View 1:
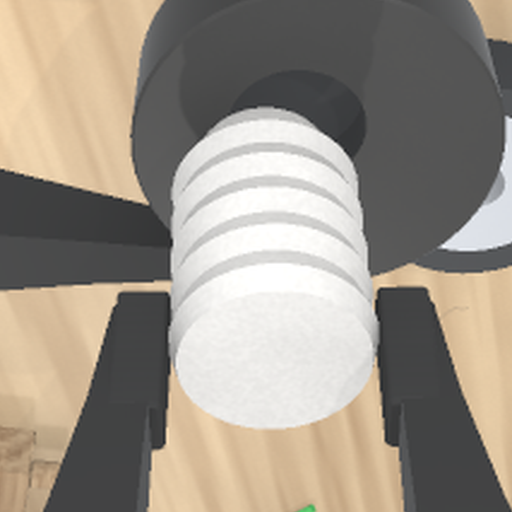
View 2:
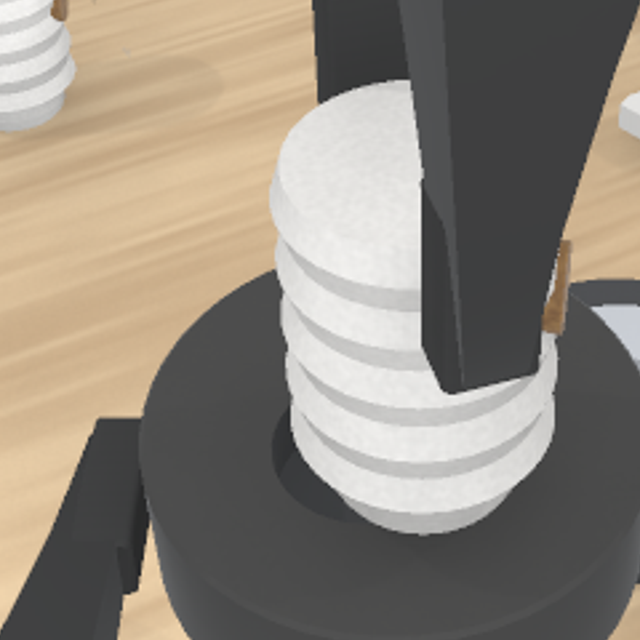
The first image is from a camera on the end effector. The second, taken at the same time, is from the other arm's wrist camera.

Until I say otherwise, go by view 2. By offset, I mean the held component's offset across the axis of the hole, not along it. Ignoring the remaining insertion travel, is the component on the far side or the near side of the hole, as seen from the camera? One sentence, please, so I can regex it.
It is on the near side.

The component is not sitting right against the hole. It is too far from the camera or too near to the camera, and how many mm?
Too near to the camera, by 3.4 mm.

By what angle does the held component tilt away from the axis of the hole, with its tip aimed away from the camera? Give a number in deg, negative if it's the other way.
-2

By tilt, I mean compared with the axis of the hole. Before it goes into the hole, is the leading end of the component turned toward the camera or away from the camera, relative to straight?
toward

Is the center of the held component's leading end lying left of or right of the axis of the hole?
Right
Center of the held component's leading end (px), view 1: x=263, y=159
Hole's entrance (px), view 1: x=297, y=127
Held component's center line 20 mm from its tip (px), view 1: x=269, y=259
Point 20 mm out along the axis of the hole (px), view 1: x=301, y=224
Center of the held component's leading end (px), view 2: x=423, y=459
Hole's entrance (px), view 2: x=366, y=444
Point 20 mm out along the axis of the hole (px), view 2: x=359, y=302
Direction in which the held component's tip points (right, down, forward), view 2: [0.03, 0.81, 0.59]
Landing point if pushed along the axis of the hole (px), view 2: x=423, y=469
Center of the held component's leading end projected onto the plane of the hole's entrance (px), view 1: x=263, y=152
